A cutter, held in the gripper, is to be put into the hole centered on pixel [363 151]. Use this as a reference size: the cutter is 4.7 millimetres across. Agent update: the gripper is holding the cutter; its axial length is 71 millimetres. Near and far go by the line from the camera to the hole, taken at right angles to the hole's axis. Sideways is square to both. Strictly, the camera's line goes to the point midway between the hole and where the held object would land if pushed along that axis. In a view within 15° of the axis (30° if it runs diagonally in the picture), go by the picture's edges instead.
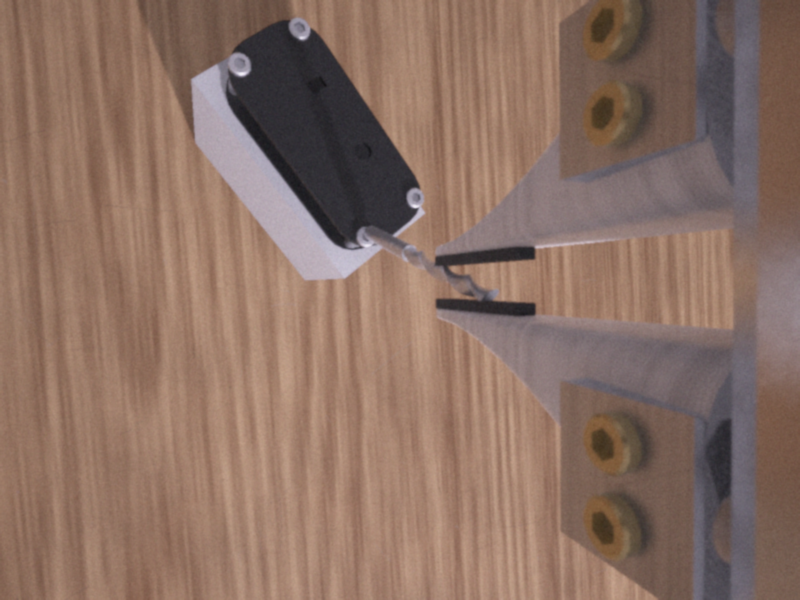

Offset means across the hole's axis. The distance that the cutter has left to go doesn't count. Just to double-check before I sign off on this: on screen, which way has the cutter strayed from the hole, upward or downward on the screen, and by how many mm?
Downward, 23.9 mm
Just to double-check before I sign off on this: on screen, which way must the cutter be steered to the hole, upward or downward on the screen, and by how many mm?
Upward, 23.9 mm
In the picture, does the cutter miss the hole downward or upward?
It misses downward in the picture.
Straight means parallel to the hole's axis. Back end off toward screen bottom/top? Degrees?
Toward screen bottom, 15°
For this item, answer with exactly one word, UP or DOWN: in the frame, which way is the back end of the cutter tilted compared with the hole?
DOWN
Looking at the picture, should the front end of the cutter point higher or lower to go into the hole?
lower
